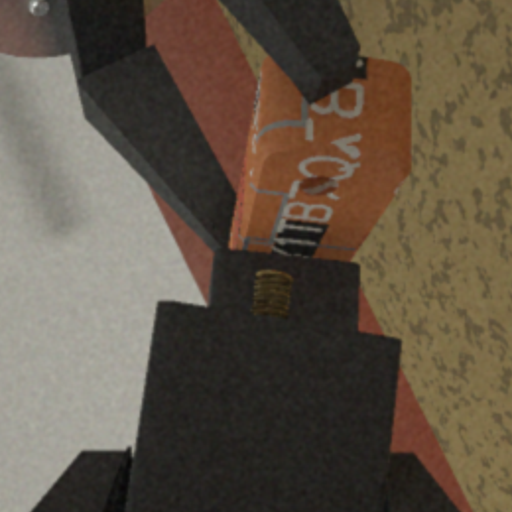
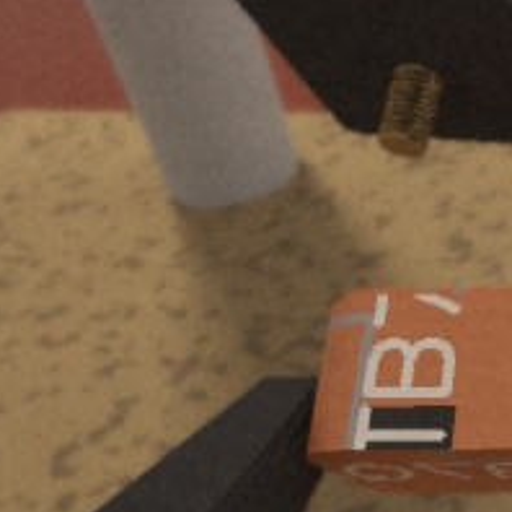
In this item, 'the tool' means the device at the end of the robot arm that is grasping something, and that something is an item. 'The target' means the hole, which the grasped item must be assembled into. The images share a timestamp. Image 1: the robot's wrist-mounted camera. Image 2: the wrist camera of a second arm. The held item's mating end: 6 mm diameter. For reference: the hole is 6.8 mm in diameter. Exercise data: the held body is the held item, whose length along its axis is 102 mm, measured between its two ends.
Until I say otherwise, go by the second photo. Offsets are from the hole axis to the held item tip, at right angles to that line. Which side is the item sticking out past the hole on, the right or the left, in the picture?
left

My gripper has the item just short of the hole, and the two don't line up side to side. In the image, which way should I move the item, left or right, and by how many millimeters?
Right, 8.4 mm

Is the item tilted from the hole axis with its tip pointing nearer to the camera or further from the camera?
Further

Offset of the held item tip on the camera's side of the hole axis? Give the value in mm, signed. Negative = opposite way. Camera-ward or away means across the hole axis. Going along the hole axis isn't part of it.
5.2

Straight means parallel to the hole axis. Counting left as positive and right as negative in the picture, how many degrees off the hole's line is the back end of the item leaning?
-4°

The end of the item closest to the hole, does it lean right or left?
It leans left.

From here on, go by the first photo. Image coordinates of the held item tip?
[274, 276]

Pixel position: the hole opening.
[318, 187]

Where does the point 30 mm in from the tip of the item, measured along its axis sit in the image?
[249, 469]

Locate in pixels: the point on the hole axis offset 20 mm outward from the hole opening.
[314, 296]

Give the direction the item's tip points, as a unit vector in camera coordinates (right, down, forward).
[0.12, -0.98, 0.13]

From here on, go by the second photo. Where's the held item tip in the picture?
[401, 147]

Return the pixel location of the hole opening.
[451, 321]

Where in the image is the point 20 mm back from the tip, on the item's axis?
[434, 12]

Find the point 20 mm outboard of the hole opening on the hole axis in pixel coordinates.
[468, 177]

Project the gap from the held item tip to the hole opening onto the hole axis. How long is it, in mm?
19.7 mm

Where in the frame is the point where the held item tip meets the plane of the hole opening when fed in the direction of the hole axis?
[377, 297]

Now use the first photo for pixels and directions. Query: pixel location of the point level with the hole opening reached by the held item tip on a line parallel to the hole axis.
[280, 162]

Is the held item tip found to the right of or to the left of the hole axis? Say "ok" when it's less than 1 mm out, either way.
Left
